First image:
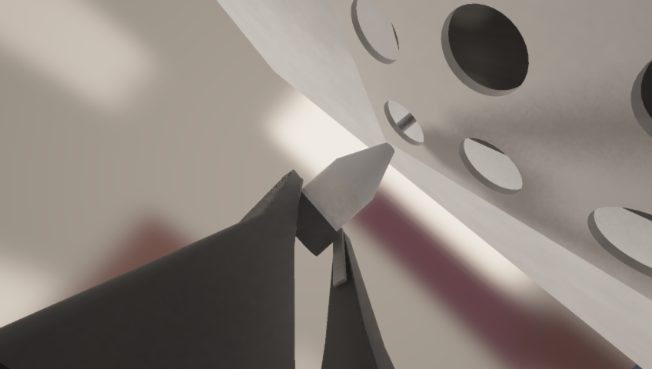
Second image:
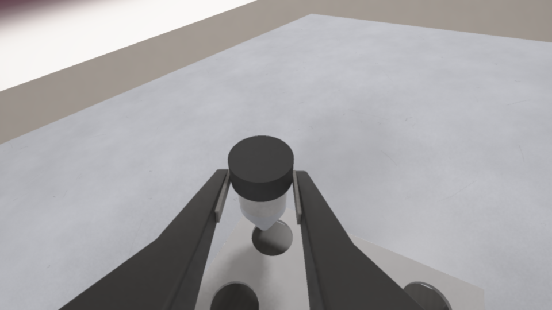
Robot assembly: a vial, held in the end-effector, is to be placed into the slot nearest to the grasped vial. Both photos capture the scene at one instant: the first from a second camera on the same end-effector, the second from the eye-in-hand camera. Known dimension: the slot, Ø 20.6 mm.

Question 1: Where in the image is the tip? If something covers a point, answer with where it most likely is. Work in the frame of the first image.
(389, 147)
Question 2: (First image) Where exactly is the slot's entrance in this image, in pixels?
(403, 123)
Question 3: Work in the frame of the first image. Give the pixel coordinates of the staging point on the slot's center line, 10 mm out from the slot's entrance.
(382, 140)
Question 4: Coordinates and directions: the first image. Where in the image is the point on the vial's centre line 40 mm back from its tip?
(309, 218)
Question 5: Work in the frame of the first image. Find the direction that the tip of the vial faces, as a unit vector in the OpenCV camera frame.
[0.75, -0.66, 0.09]
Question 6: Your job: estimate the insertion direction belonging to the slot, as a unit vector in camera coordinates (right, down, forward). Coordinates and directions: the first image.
[0.77, -0.63, 0.10]
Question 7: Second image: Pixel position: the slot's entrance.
(272, 236)
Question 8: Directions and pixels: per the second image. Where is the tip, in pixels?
(264, 225)
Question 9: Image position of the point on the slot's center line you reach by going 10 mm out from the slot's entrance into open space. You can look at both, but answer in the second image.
(272, 225)
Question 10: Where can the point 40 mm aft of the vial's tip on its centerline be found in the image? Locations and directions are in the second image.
(261, 169)
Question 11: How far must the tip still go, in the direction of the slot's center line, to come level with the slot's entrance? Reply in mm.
9.2 mm
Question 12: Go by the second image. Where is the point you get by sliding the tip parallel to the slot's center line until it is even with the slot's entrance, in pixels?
(264, 235)
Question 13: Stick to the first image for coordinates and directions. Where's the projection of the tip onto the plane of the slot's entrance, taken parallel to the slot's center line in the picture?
(408, 132)
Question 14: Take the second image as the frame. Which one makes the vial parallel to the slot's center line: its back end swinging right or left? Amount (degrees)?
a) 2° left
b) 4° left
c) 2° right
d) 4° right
c
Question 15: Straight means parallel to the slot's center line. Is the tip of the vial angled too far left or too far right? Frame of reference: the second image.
Too far right
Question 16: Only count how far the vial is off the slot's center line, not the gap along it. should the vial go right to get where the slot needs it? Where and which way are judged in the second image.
yes
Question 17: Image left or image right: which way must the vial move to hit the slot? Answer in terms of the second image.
Image right
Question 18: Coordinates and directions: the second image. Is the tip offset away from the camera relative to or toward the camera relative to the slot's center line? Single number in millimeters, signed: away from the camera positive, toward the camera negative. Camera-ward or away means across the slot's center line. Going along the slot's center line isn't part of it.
+0.1
